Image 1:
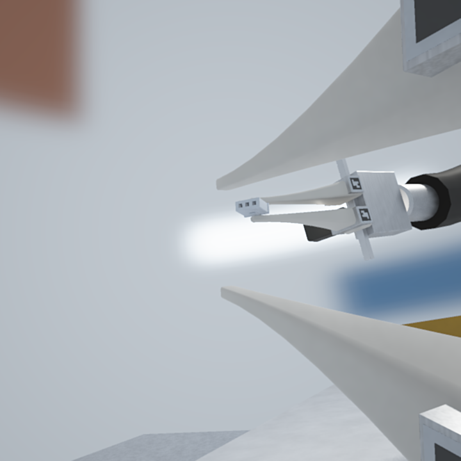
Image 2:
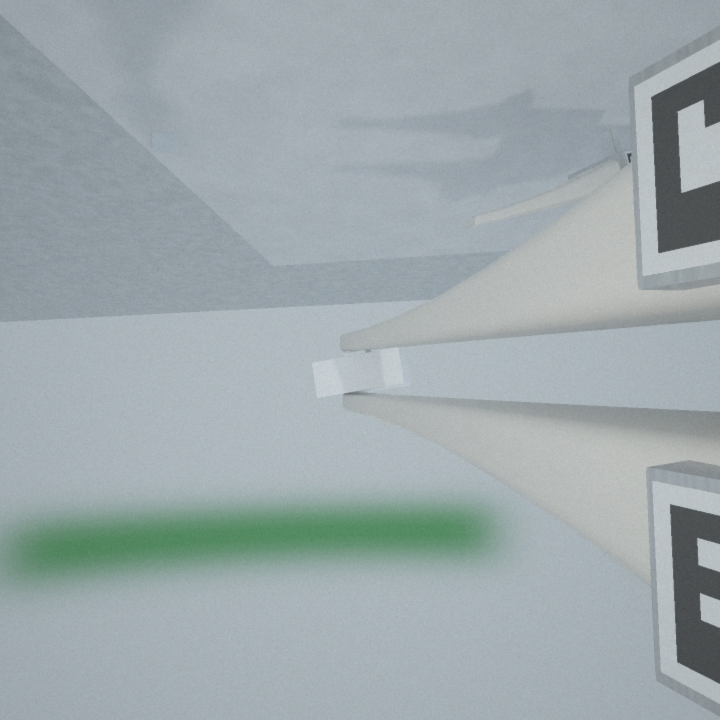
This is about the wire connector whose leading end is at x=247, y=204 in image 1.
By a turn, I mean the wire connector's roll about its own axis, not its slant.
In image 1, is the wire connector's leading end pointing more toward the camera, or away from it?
Toward
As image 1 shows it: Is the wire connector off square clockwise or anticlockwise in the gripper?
Clockwise
